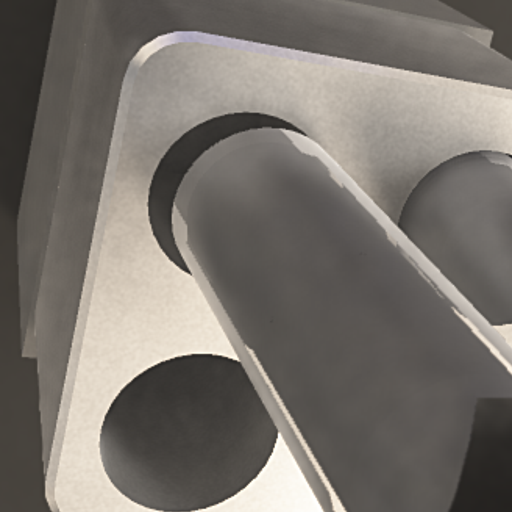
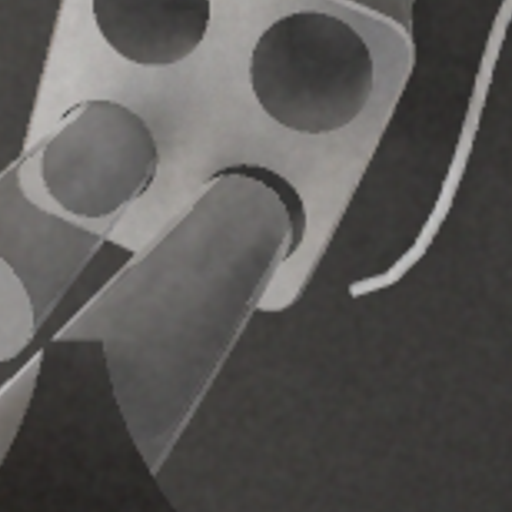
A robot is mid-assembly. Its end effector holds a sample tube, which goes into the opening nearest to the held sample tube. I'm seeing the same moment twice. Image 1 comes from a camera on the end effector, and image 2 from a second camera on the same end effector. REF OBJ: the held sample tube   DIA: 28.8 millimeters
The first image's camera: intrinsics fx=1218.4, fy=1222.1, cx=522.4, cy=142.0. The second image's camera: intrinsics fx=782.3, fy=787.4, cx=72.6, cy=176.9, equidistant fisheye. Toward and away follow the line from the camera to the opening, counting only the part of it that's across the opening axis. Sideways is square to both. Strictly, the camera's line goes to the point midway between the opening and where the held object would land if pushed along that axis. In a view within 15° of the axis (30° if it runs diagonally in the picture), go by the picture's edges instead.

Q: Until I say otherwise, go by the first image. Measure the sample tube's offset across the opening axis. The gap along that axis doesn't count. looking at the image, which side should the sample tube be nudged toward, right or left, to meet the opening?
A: left

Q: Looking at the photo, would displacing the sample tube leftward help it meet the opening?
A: Yes

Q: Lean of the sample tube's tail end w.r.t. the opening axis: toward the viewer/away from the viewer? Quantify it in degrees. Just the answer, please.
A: Away, 6 degrees

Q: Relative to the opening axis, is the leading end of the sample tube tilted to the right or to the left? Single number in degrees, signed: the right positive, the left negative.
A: -3

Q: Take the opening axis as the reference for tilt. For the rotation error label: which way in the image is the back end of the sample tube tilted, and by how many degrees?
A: Right, 3°
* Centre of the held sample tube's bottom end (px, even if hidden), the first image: (258, 208)
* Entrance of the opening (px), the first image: (242, 200)
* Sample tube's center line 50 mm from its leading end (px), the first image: (365, 352)
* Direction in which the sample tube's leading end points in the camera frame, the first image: [-0.46, -0.33, 0.82]
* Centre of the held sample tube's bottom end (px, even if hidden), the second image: (239, 225)
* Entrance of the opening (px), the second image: (249, 218)
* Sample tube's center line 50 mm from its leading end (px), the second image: (172, 314)
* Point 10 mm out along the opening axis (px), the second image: (242, 235)
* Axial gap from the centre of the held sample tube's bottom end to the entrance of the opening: 4.9 mm
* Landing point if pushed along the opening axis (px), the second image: (242, 217)
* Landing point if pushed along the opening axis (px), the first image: (253, 198)

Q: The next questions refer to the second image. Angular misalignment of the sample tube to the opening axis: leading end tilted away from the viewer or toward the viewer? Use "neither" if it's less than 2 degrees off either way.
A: Away

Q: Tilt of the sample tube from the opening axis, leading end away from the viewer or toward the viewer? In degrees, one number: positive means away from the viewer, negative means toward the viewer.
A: +3
